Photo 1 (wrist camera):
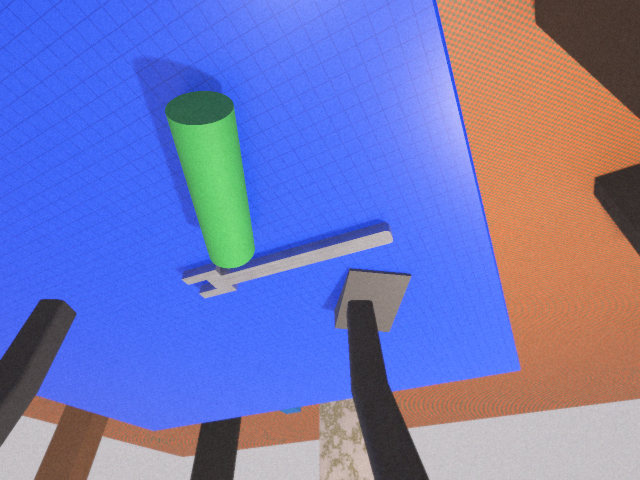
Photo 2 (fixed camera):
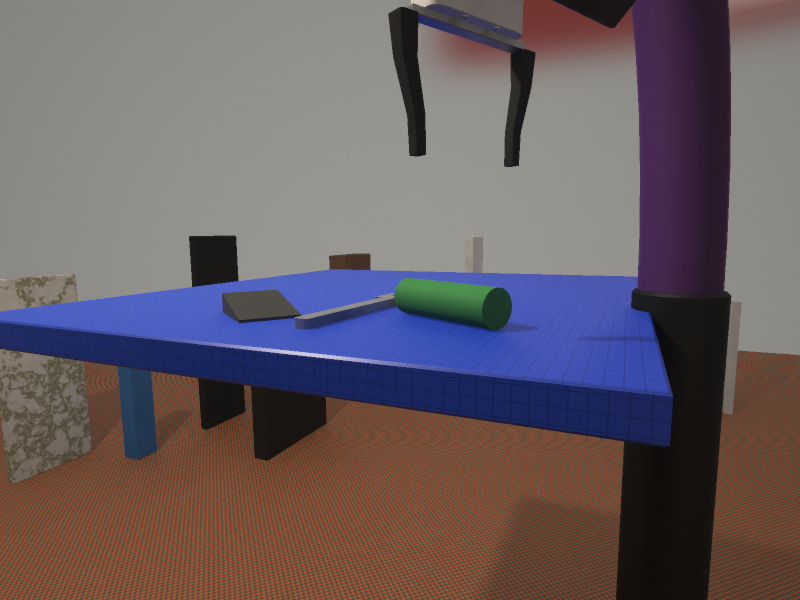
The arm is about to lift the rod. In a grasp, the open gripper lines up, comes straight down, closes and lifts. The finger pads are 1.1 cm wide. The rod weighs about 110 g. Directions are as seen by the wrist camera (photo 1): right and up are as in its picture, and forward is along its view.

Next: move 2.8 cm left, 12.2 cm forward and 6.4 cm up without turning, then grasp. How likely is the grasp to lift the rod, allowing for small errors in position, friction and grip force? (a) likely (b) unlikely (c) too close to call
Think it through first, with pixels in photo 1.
Open fingertips: [153, 179] and [293, 180]
Their height above the table: 0.8 cm
Way in: clear.
The fingers overlap it by 2.8 cm from their tips.
Width at the pads: 3.5 cm
Once gripped, the pads press on it head-on.
Weight: about 110 g
Center of mass: [218, 192], 0.2 cm horizontally from the middle of where it's gripped
The pads can hold that.
Answer: a

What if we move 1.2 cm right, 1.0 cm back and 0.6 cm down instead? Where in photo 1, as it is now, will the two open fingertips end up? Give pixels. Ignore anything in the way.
[87, 333] and [387, 334]

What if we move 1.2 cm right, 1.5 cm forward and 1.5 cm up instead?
[128, 261] and [375, 262]

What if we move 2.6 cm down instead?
[70, 384] and [347, 384]

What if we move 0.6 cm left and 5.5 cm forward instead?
[135, 286] and [326, 287]

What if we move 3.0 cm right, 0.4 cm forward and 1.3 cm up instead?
[164, 268] and [431, 269]

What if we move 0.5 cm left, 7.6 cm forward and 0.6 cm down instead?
[155, 292] and [327, 292]
